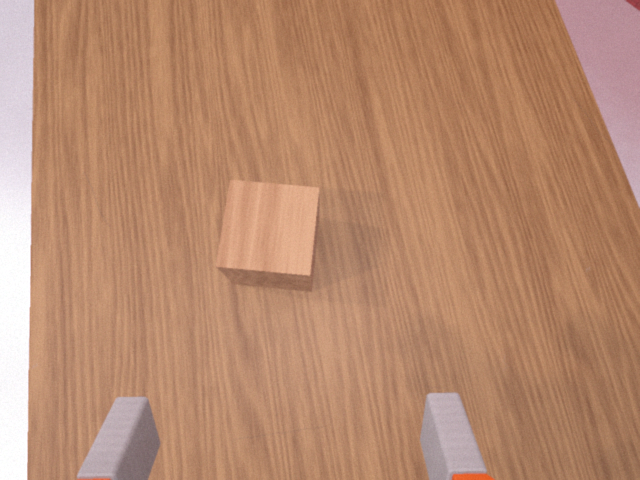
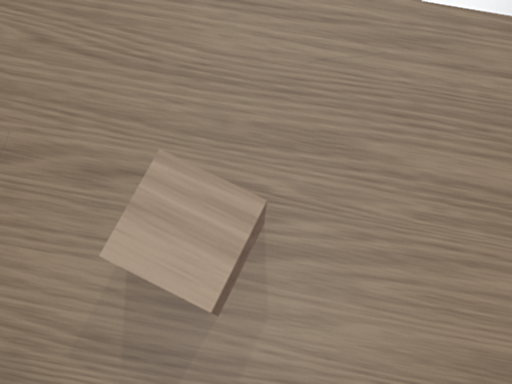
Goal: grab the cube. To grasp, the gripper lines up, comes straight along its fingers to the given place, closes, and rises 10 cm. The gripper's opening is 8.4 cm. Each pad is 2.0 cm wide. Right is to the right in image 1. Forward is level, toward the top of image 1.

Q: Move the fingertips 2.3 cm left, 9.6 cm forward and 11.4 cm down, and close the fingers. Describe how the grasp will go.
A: It's held firmly, and lifts cleanly.

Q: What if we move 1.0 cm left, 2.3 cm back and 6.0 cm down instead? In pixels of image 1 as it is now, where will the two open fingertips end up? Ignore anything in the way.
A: [176, 462] and [371, 460]

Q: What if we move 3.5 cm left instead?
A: [43, 421] and [311, 417]

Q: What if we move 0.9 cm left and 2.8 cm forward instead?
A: [137, 329] and [389, 326]

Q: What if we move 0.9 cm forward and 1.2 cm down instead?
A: [170, 388] and [413, 385]
